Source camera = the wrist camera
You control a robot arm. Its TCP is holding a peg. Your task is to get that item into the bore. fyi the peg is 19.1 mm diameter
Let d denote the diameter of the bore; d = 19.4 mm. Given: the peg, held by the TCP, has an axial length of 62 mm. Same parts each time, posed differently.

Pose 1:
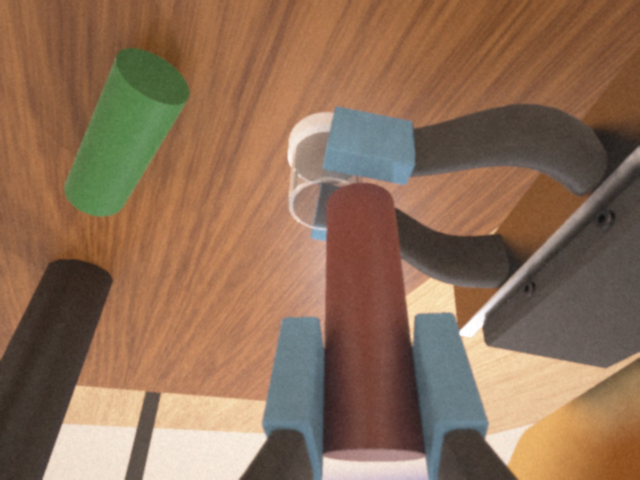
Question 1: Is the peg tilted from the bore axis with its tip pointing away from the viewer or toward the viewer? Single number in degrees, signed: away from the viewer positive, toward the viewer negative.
-2
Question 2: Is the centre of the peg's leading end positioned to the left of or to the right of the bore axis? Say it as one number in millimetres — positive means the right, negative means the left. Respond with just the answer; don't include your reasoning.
9.7
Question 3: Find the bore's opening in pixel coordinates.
x=326, y=206
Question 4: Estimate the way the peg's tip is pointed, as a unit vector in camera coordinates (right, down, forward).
[0.02, -0.80, 0.59]
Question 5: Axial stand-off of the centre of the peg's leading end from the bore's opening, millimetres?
0.5 mm

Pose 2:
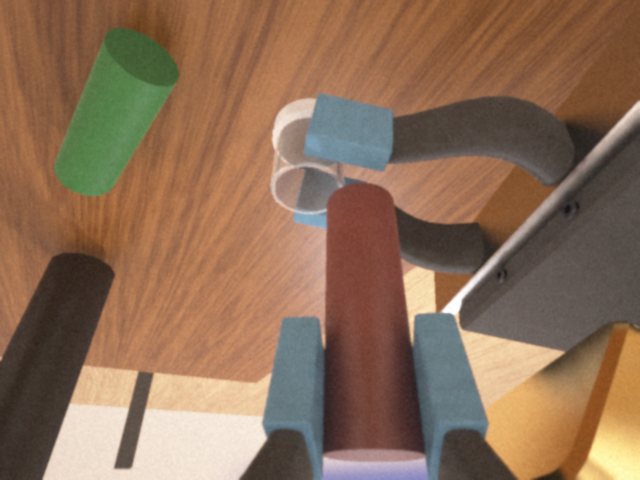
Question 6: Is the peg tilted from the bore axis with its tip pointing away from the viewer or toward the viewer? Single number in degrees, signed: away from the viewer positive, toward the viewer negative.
0
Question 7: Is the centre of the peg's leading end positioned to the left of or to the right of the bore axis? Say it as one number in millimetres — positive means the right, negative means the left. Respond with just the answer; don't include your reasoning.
15.4
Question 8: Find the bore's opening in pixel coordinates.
x=307, y=191
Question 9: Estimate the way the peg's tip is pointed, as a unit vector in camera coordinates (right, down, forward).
[0.02, -0.80, 0.59]
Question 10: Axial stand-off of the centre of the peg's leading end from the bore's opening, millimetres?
6.4 mm

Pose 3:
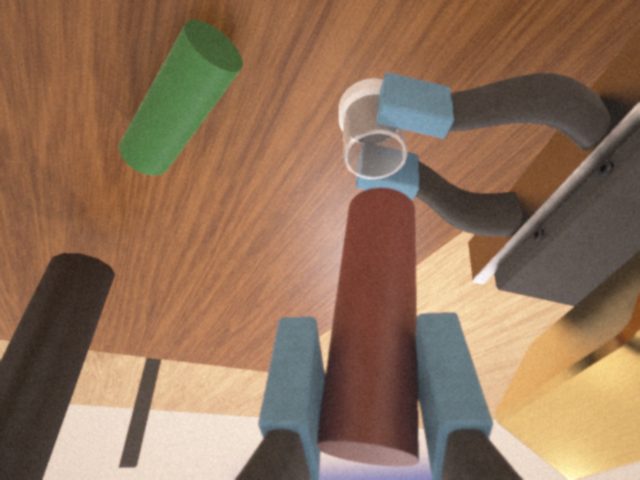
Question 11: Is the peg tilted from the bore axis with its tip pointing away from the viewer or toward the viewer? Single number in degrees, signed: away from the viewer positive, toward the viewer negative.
4
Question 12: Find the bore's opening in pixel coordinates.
x=375, y=156
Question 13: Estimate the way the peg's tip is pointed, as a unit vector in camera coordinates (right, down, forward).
[0.14, -0.77, 0.63]
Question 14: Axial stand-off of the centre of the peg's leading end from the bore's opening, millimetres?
29.0 mm

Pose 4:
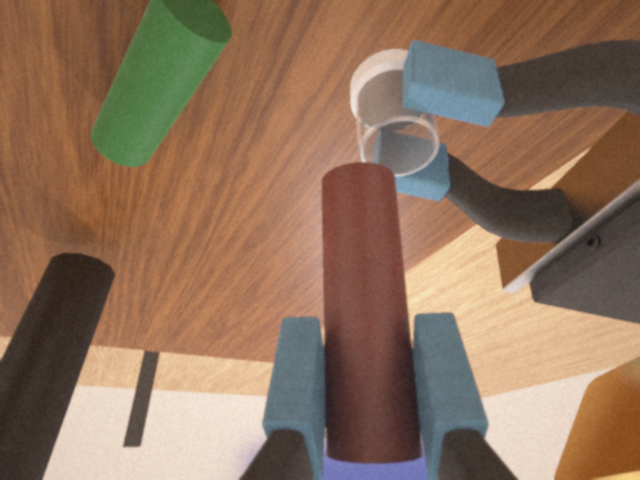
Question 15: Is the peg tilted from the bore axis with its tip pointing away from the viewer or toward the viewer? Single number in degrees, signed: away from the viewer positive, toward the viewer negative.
-13
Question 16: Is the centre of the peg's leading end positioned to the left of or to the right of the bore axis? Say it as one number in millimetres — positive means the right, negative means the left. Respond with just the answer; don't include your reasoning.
-11.5
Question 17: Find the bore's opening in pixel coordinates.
x=398, y=150
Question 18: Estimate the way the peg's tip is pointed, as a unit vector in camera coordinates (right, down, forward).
[-0.02, -0.93, 0.36]
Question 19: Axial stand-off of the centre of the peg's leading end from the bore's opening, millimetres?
10.8 mm

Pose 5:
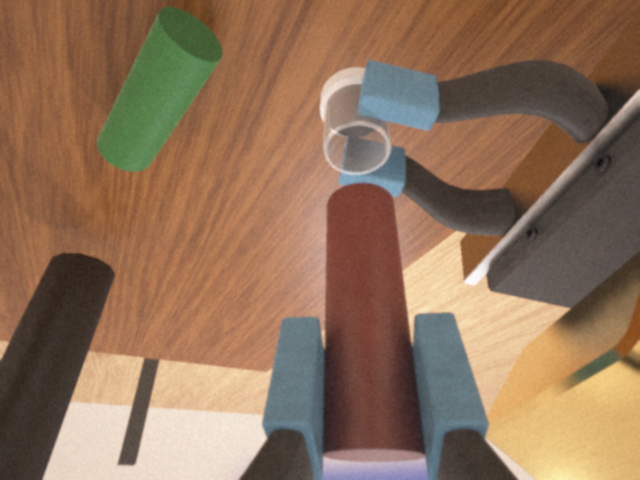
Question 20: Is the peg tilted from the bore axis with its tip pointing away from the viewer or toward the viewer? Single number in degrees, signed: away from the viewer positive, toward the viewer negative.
0
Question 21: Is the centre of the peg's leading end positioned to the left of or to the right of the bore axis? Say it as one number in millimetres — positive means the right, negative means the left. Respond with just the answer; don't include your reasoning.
0.0
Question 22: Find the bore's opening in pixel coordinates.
x=357, y=150
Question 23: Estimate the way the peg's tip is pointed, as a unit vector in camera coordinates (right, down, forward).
[0.02, -0.80, 0.59]
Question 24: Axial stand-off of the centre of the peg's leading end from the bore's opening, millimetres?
23.8 mm

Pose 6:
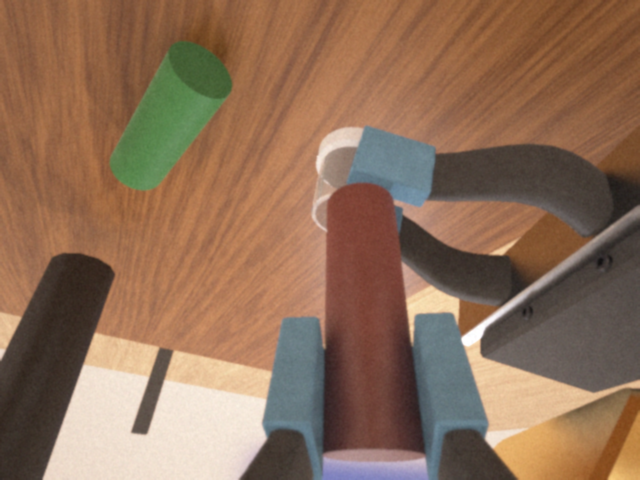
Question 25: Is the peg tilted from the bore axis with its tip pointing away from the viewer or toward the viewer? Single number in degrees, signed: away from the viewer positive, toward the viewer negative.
1
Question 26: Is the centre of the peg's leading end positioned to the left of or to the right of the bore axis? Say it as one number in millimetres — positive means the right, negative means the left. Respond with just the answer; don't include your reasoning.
3.9
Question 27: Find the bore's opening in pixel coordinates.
x=345, y=217
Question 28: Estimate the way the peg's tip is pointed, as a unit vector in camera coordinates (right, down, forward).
[0.02, -0.80, 0.59]
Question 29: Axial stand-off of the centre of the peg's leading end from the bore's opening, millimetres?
3.6 mm

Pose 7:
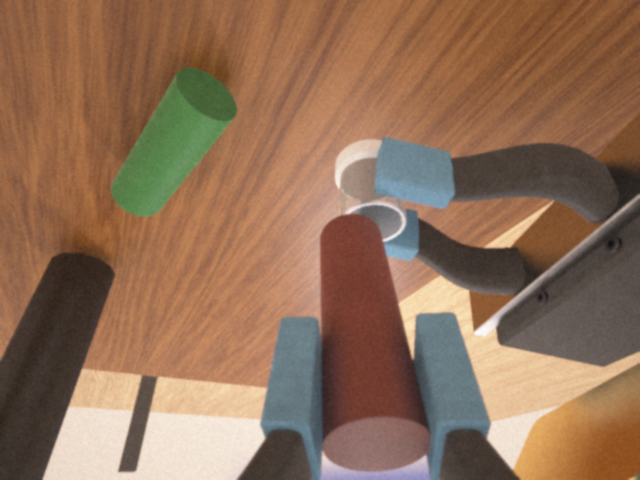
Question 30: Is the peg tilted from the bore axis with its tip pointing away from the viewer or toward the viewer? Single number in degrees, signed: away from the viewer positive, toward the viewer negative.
18
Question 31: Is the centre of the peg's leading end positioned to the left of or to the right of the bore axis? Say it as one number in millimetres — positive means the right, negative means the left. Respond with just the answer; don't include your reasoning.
-7.3
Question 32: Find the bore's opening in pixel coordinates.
x=372, y=224
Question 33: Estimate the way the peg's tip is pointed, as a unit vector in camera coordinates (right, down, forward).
[-0.02, -0.58, 0.82]
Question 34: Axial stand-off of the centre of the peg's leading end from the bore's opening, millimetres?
9.1 mm

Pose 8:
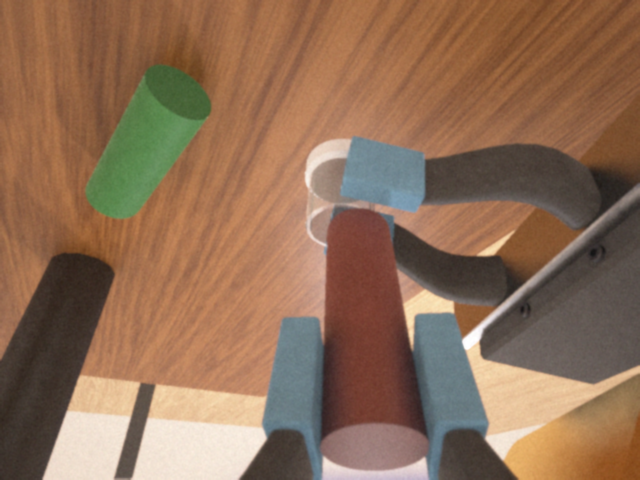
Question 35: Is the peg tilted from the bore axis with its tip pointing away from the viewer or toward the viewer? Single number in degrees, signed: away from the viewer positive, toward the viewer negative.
14
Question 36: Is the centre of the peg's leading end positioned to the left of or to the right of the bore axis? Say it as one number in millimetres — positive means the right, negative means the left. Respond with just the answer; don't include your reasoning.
5.3
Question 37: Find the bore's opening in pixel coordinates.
x=340, y=228
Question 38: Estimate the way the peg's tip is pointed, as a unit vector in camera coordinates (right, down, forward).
[0.03, -0.62, 0.79]
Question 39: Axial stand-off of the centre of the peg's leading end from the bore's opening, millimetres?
2.4 mm
